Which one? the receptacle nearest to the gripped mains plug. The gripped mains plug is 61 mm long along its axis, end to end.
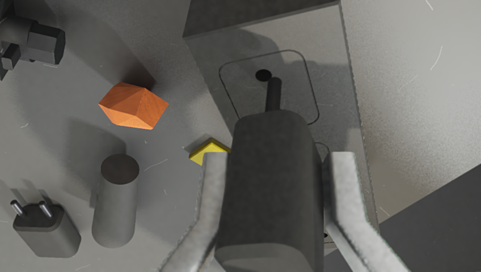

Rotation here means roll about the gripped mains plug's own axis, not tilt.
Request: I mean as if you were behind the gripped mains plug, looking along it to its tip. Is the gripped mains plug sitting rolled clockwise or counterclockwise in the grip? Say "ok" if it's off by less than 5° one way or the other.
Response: counterclockwise
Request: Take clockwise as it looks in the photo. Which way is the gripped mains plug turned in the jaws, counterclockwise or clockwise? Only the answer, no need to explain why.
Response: counterclockwise
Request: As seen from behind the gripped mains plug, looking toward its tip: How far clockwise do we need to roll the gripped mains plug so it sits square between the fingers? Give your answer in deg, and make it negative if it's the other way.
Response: 20.8
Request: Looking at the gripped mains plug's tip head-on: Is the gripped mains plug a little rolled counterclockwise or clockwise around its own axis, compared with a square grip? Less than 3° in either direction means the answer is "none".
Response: clockwise
